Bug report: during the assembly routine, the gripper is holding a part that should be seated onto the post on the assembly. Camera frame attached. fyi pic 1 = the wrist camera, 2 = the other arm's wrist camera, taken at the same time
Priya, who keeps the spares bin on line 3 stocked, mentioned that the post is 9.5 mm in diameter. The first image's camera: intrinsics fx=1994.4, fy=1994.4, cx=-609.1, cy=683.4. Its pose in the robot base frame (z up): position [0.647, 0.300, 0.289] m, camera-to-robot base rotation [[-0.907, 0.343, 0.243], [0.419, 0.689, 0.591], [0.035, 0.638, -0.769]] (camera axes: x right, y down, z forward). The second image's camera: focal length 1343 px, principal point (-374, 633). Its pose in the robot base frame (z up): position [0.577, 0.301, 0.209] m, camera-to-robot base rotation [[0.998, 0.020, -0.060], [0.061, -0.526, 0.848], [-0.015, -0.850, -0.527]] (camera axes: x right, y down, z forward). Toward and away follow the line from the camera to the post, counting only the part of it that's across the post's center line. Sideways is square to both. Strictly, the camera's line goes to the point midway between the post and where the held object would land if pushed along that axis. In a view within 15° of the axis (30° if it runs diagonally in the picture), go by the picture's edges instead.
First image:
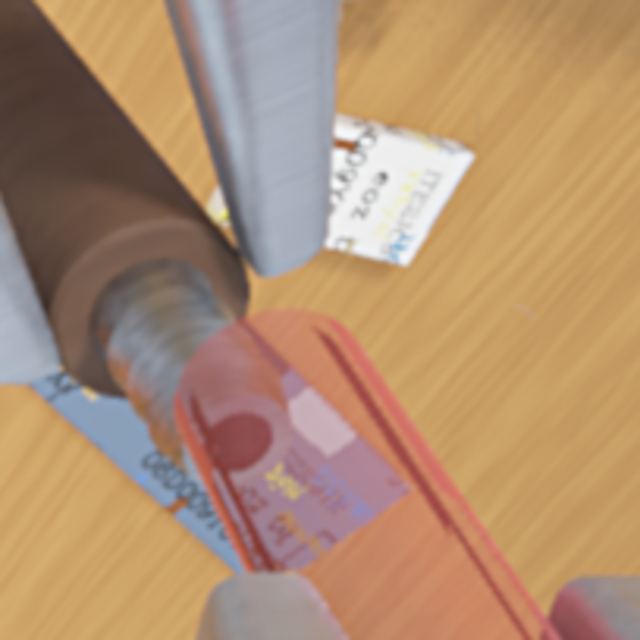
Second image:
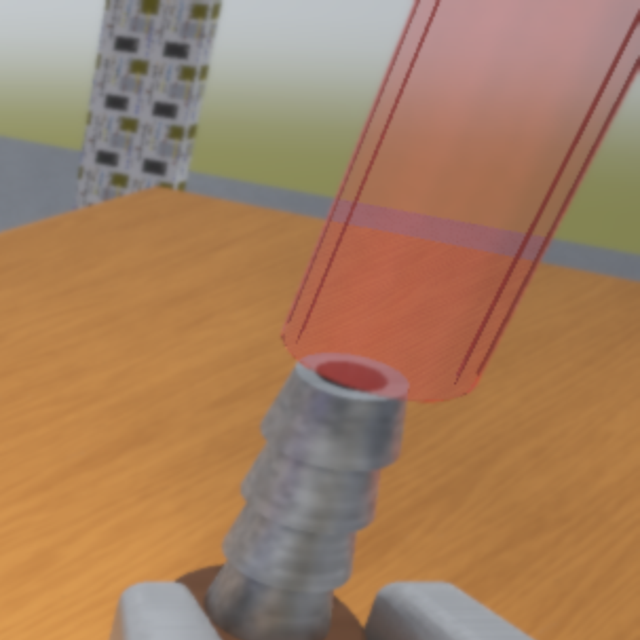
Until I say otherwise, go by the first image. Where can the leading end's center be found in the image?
(268, 390)
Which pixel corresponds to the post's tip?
(237, 442)
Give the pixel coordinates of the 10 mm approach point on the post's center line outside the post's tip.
(287, 515)
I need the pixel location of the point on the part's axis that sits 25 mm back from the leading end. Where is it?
(386, 597)
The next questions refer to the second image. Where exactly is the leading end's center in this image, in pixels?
(375, 358)
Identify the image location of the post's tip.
(351, 375)
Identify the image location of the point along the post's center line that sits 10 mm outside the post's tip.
(401, 238)
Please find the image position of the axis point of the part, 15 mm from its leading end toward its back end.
(481, 127)
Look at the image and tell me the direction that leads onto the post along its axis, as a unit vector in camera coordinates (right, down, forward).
[0.00, 0.79, 0.61]
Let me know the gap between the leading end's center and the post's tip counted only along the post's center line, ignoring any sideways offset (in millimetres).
4.1 mm
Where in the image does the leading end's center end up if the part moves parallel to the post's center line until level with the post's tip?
(355, 414)
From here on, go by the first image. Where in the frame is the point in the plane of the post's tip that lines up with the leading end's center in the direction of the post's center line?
(248, 363)
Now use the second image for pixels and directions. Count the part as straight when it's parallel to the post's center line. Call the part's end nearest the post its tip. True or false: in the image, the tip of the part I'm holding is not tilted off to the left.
False
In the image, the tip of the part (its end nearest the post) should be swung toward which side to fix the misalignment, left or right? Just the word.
right
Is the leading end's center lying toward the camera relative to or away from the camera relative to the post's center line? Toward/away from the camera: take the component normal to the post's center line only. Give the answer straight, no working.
Toward
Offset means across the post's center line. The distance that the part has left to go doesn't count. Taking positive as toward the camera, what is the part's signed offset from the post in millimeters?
+6.0 mm
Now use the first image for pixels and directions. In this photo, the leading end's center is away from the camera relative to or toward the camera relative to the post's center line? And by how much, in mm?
Toward, 5.0 mm
